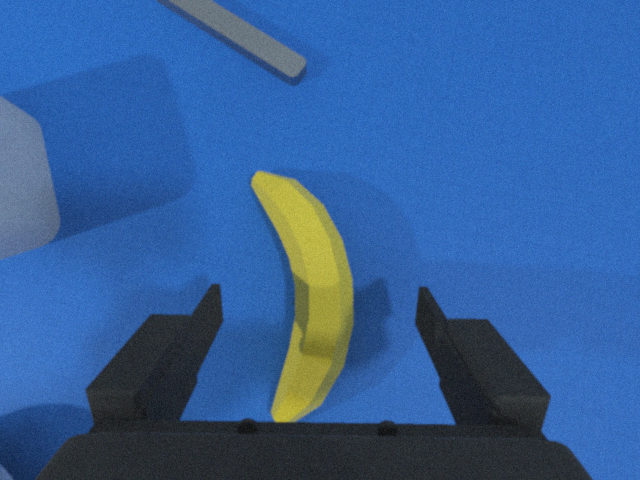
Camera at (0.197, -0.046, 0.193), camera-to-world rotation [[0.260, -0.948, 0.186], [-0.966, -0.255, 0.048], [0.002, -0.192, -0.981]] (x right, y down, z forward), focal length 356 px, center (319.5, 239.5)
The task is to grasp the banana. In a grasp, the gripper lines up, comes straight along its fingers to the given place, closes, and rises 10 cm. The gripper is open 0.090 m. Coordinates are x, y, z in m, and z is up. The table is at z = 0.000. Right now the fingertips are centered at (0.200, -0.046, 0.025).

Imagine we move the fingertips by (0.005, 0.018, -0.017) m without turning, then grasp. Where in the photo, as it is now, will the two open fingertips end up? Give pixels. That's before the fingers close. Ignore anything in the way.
(200, 284) and (374, 286)

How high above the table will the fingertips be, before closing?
0.008 m

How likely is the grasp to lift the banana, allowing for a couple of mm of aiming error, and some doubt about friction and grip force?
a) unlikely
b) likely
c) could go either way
b

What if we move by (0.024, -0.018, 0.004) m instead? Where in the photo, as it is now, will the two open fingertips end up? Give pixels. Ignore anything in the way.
(273, 261) and (466, 264)

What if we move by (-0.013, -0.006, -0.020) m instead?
(236, 331) and (412, 333)

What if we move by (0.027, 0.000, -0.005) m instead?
(242, 248) and (424, 251)

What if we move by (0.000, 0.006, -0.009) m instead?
(216, 298) and (399, 301)

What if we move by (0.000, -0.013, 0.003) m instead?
(247, 308) and (445, 311)

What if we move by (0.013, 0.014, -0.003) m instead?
(204, 267) and (391, 270)
